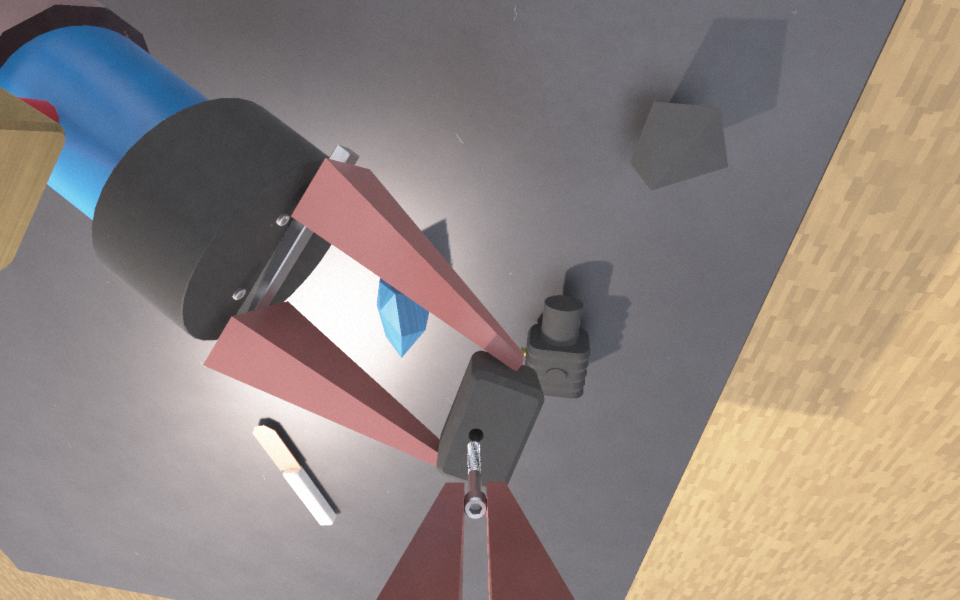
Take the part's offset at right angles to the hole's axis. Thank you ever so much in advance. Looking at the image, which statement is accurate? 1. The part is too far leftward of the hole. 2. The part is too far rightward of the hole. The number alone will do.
1

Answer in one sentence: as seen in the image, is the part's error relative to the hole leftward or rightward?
Its error is leftward.

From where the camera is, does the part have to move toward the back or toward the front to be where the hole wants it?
back

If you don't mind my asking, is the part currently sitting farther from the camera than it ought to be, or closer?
closer
